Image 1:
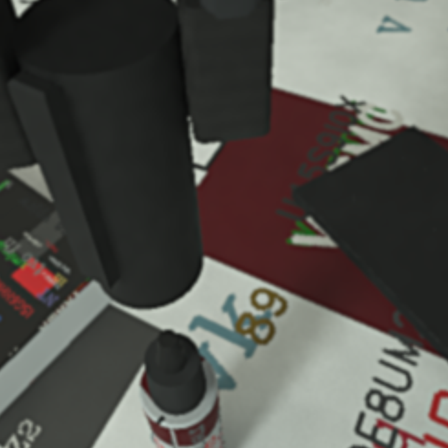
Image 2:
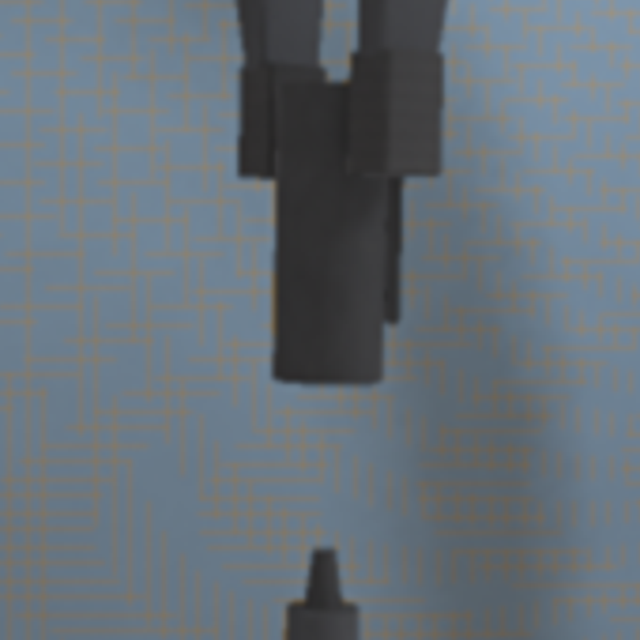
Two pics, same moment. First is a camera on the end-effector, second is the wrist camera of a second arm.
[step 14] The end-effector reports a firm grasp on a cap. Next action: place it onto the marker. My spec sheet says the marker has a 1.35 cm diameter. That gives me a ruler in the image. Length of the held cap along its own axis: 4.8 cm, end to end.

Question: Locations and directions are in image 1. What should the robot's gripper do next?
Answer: It's lined up and straight, so slide it straight on.
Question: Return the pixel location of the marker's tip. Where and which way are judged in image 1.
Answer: (167, 338)
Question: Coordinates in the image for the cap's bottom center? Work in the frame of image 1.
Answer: (149, 261)
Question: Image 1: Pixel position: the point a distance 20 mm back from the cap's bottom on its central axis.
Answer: (132, 184)
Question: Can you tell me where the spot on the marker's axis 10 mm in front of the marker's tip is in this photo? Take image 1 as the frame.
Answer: (162, 314)
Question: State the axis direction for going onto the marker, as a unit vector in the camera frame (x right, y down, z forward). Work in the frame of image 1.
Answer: [0.07, 0.69, 0.72]
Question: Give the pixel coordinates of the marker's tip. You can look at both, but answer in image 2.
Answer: (324, 549)
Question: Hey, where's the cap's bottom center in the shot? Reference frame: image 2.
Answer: (327, 381)
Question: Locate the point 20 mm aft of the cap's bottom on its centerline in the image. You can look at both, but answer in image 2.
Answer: (330, 258)
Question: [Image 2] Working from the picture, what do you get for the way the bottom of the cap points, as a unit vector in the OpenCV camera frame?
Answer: [-0.02, 0.99, 0.11]
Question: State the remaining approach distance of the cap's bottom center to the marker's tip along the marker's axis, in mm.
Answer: 28 mm
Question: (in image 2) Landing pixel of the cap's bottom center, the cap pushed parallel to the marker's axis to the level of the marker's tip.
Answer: (323, 550)
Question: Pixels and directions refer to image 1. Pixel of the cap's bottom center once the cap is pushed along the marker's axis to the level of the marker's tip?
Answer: (167, 337)
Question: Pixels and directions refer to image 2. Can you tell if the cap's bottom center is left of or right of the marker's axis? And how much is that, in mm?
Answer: 0 mm
